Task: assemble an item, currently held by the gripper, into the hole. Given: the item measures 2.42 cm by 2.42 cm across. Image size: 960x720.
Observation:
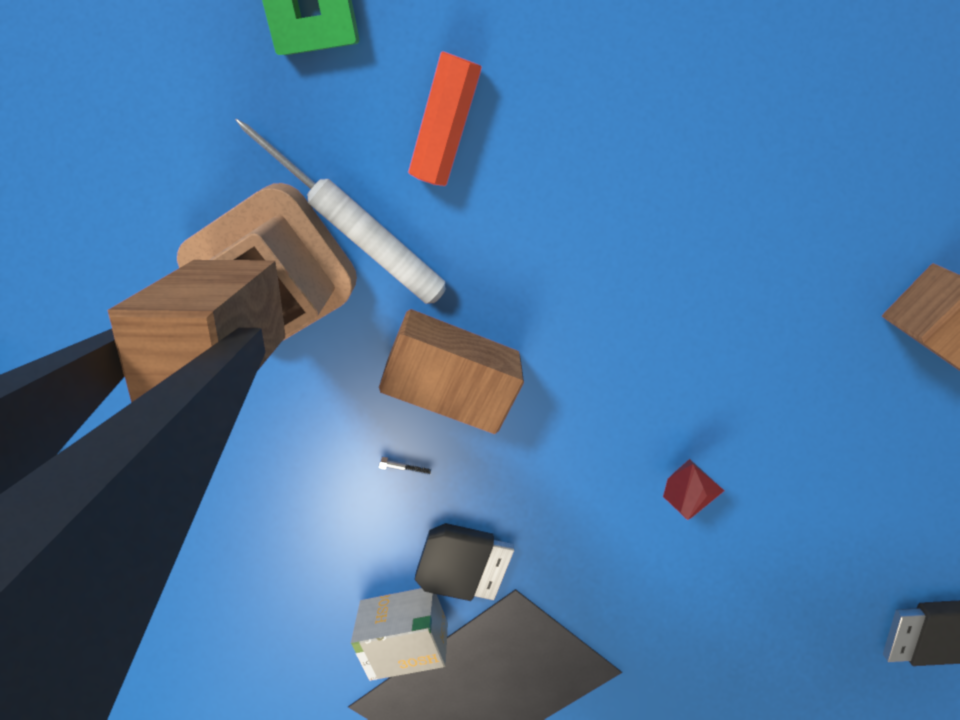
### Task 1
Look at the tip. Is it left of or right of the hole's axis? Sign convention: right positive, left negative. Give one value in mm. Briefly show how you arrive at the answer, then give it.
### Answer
Tip at [242, 298], hole at [249, 299]
Gap along the axis ≈ 2.6 mm
Pushed straight in, it lands at [245, 295]
Its miss has a component of 3.2 px left
Scale that way ≈ 3.25 px/mm
Offset = 3.2 / 3.25 = 1.0 mm
=> -1.0
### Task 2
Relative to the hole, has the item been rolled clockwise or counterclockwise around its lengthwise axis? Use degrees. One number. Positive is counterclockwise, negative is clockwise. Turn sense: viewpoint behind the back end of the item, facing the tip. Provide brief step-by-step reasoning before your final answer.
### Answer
Across its tip, its midline runs from [236, 263] to [247, 331]
Matched to the hole, that would run from [218, 268] to [265, 327]
So it's rolled about 31° clockwise
=> -31
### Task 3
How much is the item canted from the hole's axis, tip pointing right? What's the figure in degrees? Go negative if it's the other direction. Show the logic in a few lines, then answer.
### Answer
Tip at [242, 298]
30 mm back along its center line: [199, 334]
If it were straight, that would be at [202, 338]
The difference has a component of 2.3 px left
At about 3.86 px/mm, that's 2.3 / 3.86 = 0.6 mm
Its back end leans asin(0.6 / 30) = 1° that way, so its tip points right
=> 1
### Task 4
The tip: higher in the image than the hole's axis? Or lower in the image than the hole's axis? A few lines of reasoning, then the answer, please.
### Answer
Tip at [242, 298], hole at [249, 299]
Gap along the axis ≈ 2.6 mm
Pushed straight in, it lands at [245, 295]
Its miss has a component of 4.9 px up in the image
Scale that way ≈ 3.11 px/mm
Offset = 4.9 / 3.11 = 1.6 mm
=> higher
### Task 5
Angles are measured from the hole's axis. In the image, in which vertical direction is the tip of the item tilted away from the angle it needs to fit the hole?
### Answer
Down
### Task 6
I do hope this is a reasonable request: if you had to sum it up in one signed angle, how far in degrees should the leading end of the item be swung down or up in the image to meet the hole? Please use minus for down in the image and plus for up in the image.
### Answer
+2°
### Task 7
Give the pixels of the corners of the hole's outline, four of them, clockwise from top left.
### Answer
[191, 286], [254, 245], [306, 312], [244, 349]
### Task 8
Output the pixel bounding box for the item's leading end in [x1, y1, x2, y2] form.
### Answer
[200, 262, 282, 332]
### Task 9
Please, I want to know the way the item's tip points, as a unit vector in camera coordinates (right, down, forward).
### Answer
[0.02, -0.41, 0.91]
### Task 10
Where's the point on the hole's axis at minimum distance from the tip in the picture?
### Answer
[246, 302]
